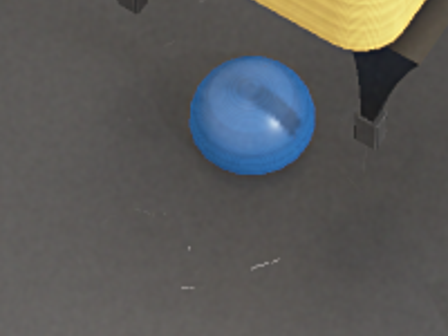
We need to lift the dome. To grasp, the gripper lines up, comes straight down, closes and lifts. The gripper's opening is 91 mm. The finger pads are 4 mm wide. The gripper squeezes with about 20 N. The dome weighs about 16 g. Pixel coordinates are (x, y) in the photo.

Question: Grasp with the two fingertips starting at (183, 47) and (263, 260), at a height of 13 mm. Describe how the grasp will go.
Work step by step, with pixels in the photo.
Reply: Way in: clear.
The fingers overlap it by 5 mm from their tips.
They only catch its edge, so the first finger pushes it aside.
Answer: A finger catches its edge, and pushes it aside.
